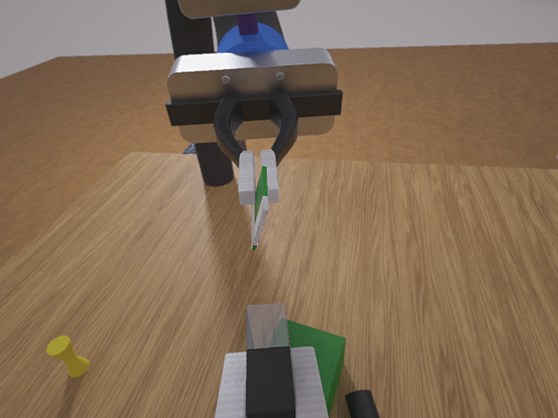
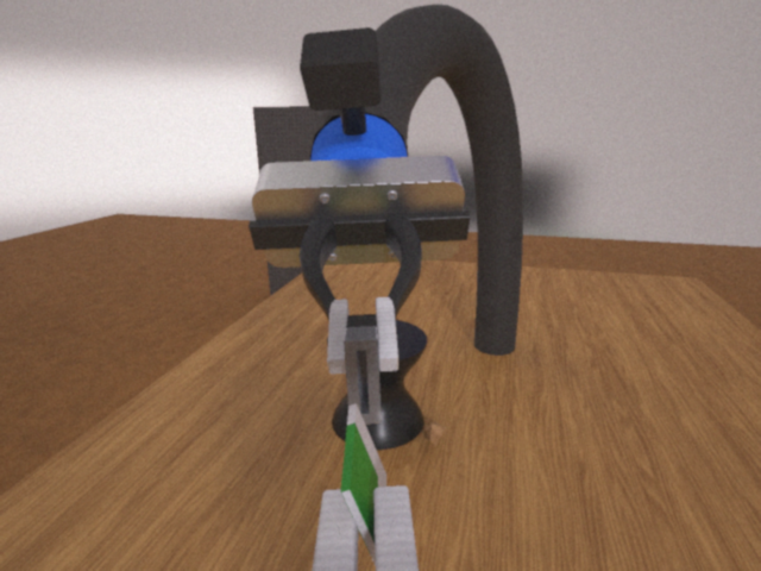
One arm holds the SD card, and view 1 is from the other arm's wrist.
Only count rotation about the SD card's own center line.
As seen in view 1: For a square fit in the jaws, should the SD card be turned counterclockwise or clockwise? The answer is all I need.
Counterclockwise
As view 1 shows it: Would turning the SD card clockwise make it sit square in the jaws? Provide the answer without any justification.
No
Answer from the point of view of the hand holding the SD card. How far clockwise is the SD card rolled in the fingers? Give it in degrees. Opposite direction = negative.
-17
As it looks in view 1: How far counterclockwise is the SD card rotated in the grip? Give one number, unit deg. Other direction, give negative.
-17
